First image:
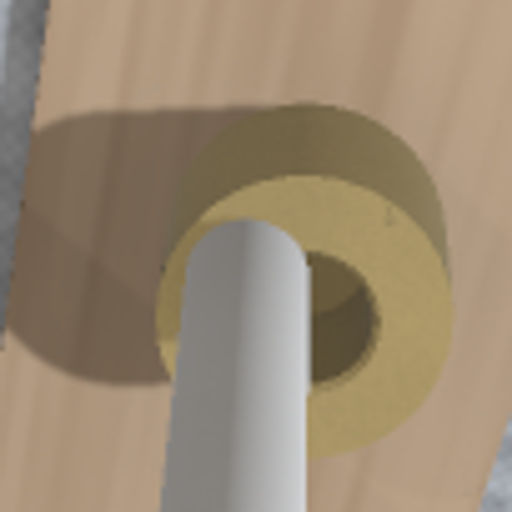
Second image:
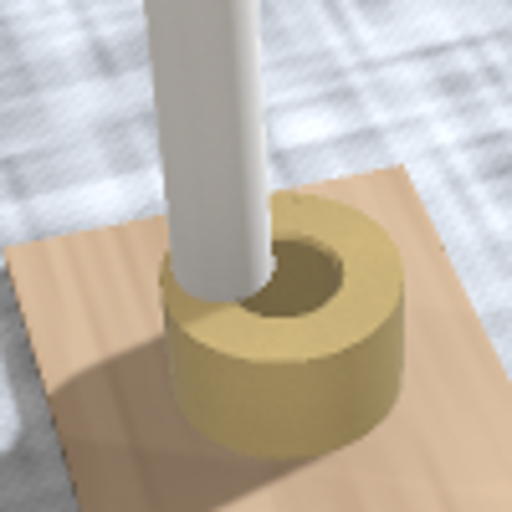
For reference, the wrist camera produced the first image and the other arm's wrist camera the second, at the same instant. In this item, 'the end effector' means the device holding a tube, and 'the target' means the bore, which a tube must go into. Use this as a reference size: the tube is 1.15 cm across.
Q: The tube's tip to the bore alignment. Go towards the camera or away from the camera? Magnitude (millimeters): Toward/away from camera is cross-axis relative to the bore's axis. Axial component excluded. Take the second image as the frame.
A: towards, 1.6 mm
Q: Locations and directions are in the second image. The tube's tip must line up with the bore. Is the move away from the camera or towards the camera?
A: towards
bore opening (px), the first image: (304, 324)
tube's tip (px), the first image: (247, 280)
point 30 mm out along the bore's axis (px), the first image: (300, 493)
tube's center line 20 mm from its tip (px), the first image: (240, 386)
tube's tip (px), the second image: (223, 267)
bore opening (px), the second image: (282, 274)
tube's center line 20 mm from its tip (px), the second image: (211, 130)
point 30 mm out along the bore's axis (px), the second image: (270, 62)
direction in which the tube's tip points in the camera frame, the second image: [-0.03, 0.62, 0.78]
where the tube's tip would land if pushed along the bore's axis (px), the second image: (223, 268)
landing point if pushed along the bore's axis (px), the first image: (247, 279)
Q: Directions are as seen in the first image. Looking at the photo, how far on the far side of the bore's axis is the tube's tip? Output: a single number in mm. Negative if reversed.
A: -4.1
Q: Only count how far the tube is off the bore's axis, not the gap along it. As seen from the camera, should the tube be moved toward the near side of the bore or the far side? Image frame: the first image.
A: far
